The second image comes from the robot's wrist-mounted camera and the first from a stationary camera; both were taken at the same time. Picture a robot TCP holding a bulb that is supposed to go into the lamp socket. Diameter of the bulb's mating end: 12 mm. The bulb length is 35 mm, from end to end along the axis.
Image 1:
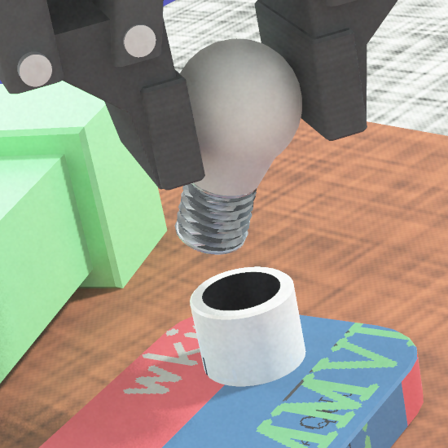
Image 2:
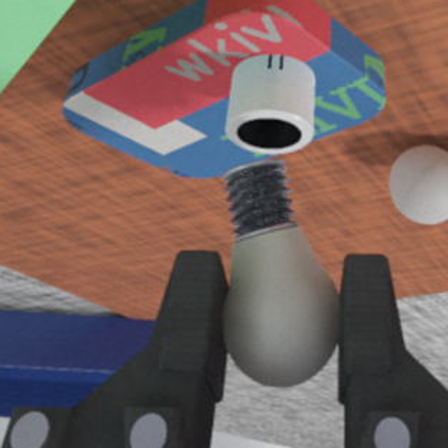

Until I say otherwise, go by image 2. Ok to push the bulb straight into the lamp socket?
Not yet. Swing the bulb's back end 17 deg to the left and 15 deg nearer to the camera, pivoting on its leading end. Move the bulb 2.5 mm to the right and 4.5 mm further from the camera. Then push it straight in.
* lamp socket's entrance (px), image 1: (241, 290)
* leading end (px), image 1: (210, 234)
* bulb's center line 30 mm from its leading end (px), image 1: (243, 75)
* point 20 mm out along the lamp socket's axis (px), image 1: (219, 180)
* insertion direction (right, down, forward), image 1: [0.19, 0.87, 0.46]
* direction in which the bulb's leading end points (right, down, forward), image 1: [-0.16, 0.77, 0.62]
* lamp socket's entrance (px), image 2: (269, 134)
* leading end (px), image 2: (253, 167)
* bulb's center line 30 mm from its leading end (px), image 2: (289, 351)
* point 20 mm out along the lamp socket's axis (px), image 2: (260, 237)
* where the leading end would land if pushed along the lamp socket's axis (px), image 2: (257, 122)
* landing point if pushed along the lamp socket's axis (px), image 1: (220, 283)

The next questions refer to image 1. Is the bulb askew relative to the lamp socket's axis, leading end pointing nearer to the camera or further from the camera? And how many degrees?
further, 13 deg

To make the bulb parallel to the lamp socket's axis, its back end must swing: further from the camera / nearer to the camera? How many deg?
further, 13 deg

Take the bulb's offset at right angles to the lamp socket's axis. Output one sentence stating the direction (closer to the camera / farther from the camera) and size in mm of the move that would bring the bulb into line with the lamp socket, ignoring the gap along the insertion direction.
Move it 4.1 mm closer to the camera.

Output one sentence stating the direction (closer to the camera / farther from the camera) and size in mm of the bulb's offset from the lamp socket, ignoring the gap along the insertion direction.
The bulb is 4.1 mm farther from the camera.
